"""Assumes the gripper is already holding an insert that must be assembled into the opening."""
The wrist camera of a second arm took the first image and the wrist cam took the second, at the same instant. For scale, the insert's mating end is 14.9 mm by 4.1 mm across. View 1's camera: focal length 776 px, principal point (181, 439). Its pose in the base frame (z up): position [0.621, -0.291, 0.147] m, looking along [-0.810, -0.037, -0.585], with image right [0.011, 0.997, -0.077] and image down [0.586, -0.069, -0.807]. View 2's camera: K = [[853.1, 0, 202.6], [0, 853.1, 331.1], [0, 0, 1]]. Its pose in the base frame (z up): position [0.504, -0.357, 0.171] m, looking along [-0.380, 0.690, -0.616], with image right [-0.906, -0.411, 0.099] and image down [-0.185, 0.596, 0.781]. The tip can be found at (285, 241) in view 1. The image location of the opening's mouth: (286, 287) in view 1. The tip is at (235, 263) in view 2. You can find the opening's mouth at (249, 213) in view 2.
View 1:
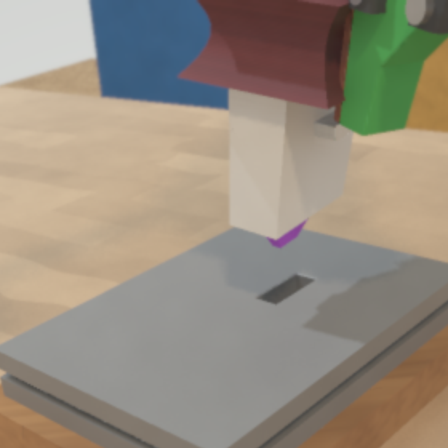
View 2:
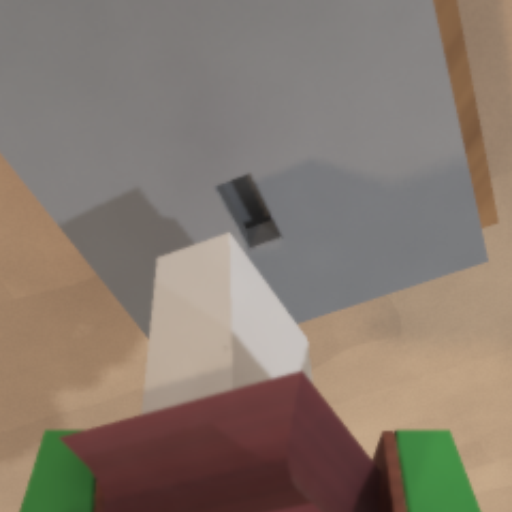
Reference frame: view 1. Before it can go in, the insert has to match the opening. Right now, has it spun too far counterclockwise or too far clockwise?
counterclockwise

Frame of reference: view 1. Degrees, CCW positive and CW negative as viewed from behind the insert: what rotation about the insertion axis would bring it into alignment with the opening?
-5°

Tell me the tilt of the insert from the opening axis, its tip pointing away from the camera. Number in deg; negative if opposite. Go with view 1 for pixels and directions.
+4

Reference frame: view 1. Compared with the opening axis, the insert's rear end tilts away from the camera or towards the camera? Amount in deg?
towards, 4°

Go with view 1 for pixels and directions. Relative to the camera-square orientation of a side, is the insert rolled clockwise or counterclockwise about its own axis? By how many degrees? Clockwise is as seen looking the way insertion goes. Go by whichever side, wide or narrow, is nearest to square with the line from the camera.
clockwise, 29°

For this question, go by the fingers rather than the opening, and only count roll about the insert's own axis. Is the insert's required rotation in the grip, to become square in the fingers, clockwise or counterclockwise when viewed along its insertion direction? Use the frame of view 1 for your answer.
Clockwise

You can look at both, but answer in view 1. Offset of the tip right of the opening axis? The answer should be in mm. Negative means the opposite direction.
0

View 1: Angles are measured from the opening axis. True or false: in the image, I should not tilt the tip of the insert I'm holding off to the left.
True

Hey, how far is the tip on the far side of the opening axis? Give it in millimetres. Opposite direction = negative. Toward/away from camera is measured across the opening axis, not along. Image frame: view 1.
-5

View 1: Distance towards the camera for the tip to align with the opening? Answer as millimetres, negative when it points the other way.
-5
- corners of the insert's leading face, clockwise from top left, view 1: (272, 245), (289, 234), (297, 236), (280, 248)
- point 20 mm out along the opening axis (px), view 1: (286, 208)
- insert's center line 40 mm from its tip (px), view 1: (302, 53)
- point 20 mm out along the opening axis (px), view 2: (266, 300)
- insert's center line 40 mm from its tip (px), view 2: (242, 490)
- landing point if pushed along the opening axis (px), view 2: (225, 202)
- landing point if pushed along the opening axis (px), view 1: (285, 297)
